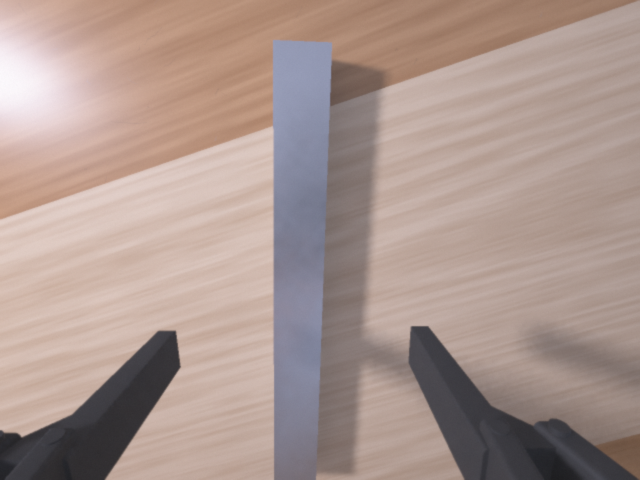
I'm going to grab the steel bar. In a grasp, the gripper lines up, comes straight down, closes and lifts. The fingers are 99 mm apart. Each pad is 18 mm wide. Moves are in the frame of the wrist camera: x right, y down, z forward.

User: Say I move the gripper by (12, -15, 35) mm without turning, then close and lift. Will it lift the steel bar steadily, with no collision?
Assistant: No.

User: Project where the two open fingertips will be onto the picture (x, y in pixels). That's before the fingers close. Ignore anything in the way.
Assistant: (231, 297) and (413, 294)

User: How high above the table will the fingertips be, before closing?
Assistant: 25 mm
